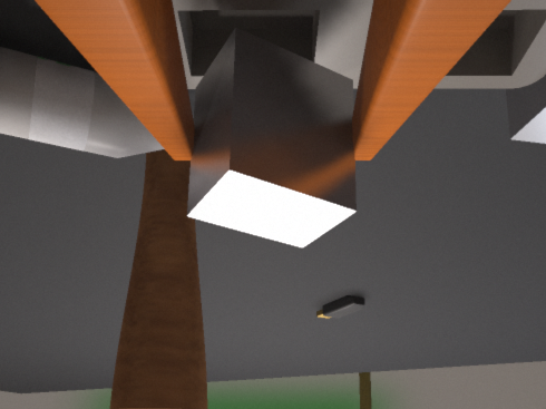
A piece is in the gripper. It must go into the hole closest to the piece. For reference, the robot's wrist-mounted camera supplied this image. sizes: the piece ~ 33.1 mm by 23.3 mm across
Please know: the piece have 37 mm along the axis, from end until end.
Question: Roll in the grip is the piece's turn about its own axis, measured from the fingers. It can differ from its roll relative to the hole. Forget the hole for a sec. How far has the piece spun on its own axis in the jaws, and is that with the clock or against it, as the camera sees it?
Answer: 29.9 degrees with the clock

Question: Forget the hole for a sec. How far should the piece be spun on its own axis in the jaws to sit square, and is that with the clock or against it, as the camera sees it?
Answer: 29.9 degrees against the clock

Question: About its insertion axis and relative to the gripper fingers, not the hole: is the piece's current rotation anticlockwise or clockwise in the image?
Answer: clockwise

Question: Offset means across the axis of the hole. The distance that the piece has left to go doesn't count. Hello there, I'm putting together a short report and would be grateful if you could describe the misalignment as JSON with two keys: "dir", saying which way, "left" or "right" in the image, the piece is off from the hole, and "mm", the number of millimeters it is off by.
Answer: {"dir": "right", "mm": 6.0}

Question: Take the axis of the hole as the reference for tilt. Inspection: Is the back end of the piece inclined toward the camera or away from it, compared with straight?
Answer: The back end is inclined 4.2° toward the camera.

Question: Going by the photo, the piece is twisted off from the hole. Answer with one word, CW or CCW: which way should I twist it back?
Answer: CCW
